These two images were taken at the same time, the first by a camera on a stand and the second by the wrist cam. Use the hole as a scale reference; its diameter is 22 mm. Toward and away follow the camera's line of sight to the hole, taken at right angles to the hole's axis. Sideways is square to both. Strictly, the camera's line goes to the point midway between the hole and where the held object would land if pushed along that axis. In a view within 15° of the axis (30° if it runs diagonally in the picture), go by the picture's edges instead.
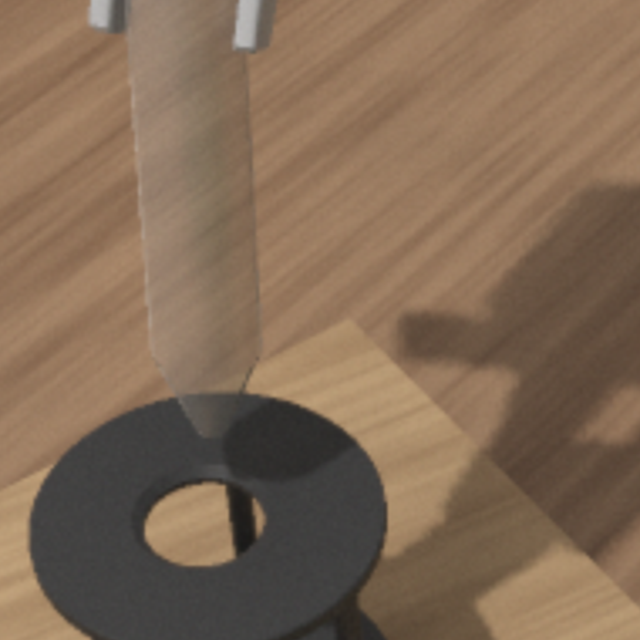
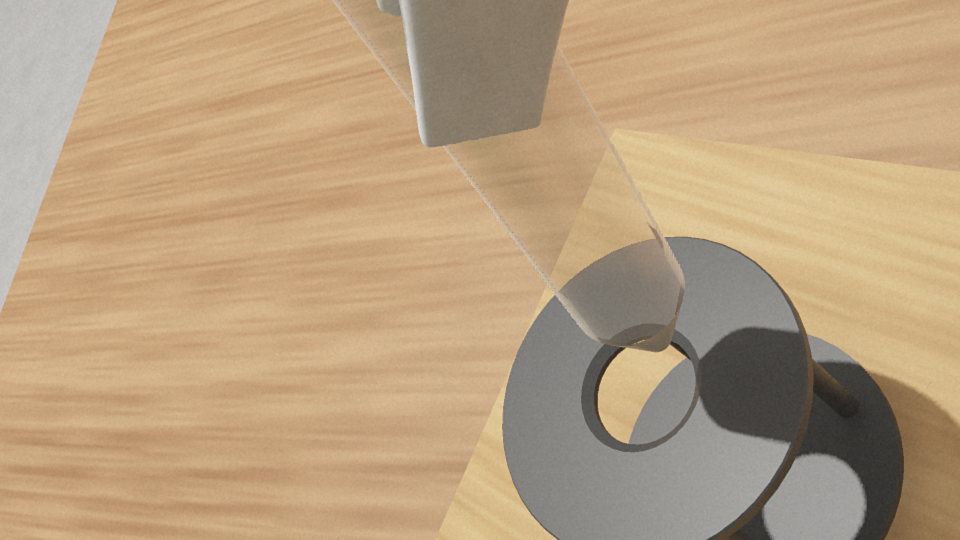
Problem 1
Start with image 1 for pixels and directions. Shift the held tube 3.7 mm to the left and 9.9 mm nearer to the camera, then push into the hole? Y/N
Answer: No. Swing the held tube's rear end 3.4 degrees to the left and 11.0 degrees nearer to the camera, pivoting on its tip. Then make that move, and guide it straight in.
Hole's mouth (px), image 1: (203, 515)
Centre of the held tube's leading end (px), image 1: (211, 431)
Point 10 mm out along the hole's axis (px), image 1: (197, 478)
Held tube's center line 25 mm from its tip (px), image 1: (204, 314)
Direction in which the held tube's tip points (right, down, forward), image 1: [-0.03, 0.82, 0.57]
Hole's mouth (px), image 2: (639, 386)
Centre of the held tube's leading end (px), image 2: (658, 340)
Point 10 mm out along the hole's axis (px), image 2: (613, 369)
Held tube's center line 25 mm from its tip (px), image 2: (613, 272)
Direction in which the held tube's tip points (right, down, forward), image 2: [0.41, 0.49, 0.76]
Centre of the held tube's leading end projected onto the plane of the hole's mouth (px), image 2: (686, 361)
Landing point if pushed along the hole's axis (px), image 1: (217, 474)
